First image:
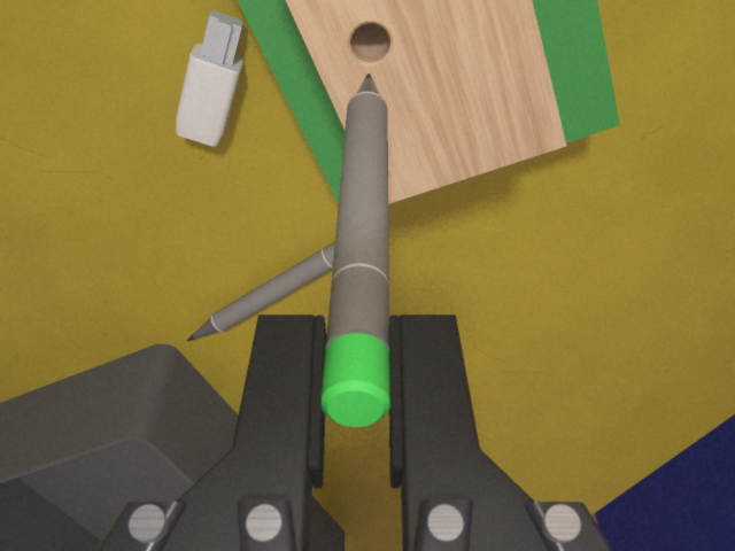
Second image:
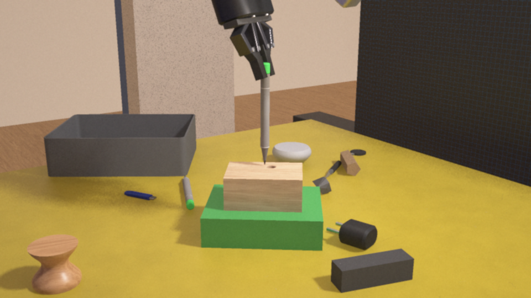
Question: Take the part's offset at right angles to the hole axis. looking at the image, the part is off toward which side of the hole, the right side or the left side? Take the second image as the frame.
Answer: the left side

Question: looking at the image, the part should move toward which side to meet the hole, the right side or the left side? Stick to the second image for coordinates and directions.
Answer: the right side

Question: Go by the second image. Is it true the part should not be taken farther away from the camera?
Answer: Yes
